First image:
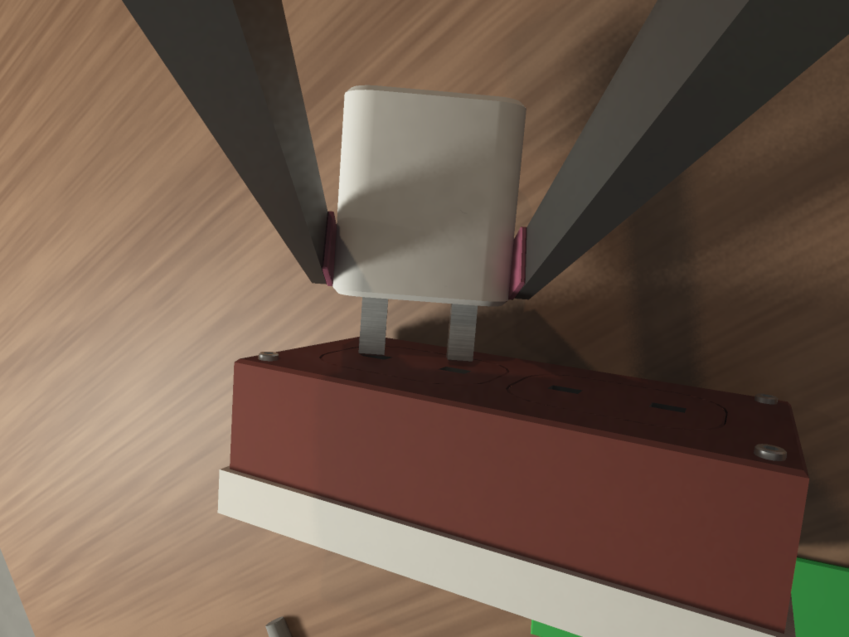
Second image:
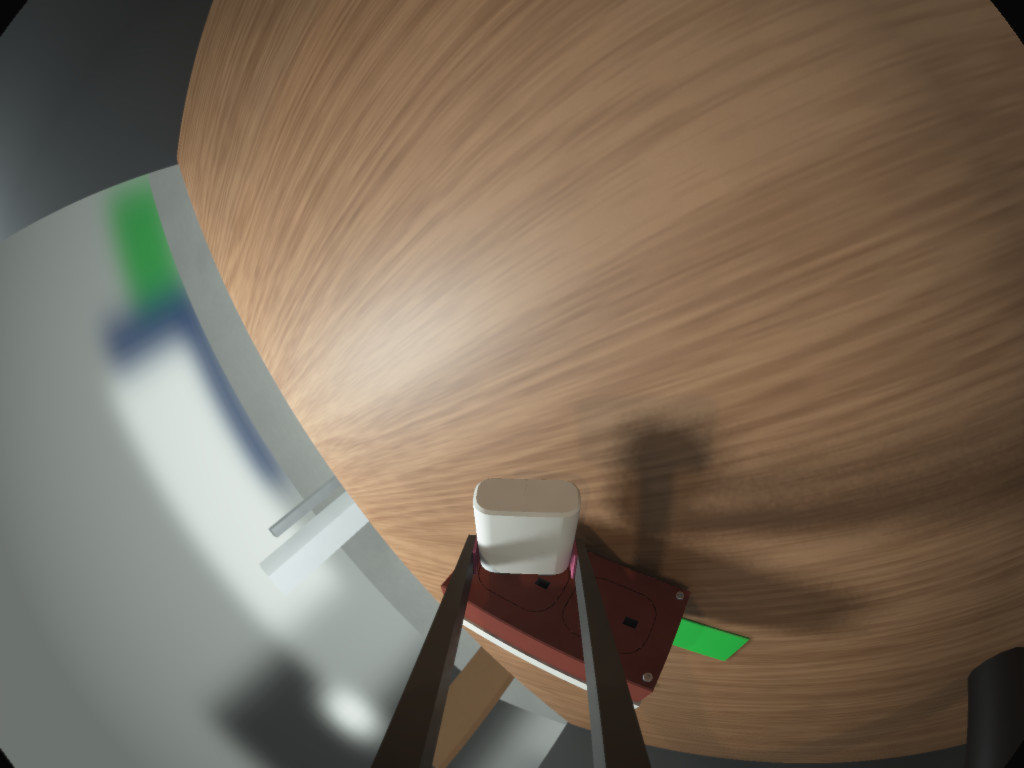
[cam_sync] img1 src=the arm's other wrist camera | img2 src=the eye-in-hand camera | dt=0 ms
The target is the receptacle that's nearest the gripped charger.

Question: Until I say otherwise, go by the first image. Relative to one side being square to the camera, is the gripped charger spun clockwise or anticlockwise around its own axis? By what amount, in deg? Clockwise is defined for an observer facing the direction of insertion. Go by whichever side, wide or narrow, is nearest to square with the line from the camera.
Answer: Anticlockwise, 2°

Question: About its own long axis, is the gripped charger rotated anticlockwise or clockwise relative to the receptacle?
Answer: Anticlockwise

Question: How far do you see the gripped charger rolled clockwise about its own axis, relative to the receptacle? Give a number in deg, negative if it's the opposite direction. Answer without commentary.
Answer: -29
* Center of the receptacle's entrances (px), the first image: [414, 363]
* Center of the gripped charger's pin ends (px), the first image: [415, 357]
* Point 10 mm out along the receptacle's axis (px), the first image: [418, 323]
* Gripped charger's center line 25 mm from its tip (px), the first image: [423, 257]
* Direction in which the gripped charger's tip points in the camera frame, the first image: [-0.08, 0.99, 0.13]
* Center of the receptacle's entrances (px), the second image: [524, 573]
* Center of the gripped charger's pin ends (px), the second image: [524, 572]
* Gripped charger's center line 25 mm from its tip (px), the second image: [525, 546]
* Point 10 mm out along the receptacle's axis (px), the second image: [524, 564]
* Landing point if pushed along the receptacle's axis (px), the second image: [524, 573]
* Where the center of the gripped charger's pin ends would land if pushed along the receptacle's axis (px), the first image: [415, 363]

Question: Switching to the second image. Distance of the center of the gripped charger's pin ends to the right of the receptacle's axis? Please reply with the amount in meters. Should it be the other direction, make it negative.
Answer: 0.0001
